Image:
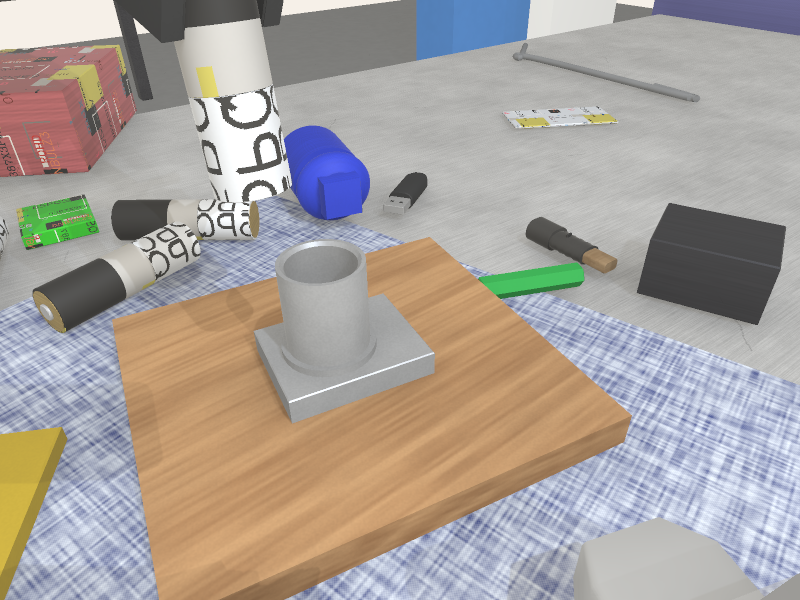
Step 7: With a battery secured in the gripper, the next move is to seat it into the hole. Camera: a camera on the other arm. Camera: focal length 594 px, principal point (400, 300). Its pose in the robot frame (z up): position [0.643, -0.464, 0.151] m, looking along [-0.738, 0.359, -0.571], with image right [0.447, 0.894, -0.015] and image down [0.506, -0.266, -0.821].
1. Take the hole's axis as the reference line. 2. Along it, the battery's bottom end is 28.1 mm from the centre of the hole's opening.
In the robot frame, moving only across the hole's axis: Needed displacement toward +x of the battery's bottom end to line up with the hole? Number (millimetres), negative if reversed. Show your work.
Move to the right ≈ 16.2 mm, along [0.25, 0.97, 0.00]
Move away from the viewer ≈ 5.9 mm, along [-0.97, 0.25, 0.00]
x: 16.2 × 0.25 + 5.9 × -0.97 = -1.7 mm
Answer: -1.7
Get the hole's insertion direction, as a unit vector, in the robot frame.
[0.00, 0.00, -1.00]
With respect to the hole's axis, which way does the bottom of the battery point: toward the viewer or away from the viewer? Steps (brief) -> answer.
Bottom at (253, 190)
30 mm back along its center line: (227, 73)
If it were straight, that would be at (234, 75)
The difference has a component of 4.0 px away from the viewer
At about 1.03 px/mm, that's 4.0 / 1.03 = 3.9 mm
Its upper end leans asin(3.9 / 30) = 7° that way, so its bottom points toward the viewer
Answer: Toward
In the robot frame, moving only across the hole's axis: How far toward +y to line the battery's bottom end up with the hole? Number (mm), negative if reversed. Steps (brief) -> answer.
Move to the right ≈ 16.2 mm, along [0.25, 0.97, 0.00]
Move away from the viewer ≈ 5.9 mm, along [-0.97, 0.25, 0.00]
y: 16.2 × 0.97 + 5.9 × 0.25 = 17.2 mm
Answer: +17.2
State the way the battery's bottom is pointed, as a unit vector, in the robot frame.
[0.14, 0.03, -0.99]
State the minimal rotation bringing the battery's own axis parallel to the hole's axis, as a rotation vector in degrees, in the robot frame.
[-2, 8, 0]
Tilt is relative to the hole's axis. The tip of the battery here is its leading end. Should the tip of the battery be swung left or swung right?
It should be swung left.
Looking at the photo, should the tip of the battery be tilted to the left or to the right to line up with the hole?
To the left.
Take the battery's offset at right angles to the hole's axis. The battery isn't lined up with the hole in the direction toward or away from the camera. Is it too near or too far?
Too near
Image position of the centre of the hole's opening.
(320, 261)
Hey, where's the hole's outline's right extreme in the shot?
(357, 256)
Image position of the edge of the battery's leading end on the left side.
(214, 196)
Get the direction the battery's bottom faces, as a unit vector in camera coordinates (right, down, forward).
[0.10, 0.88, 0.47]
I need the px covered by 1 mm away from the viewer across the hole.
1.7
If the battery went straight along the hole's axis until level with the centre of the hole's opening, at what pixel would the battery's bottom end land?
(268, 277)
